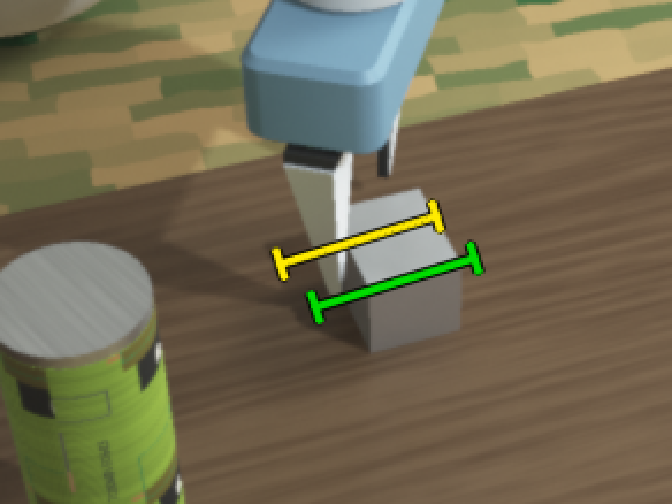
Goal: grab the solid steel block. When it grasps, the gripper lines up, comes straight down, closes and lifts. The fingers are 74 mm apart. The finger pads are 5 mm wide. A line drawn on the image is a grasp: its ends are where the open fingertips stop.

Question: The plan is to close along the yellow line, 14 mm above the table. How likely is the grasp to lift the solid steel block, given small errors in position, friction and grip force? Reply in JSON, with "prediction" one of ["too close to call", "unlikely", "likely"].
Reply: {"prediction": "unlikely"}
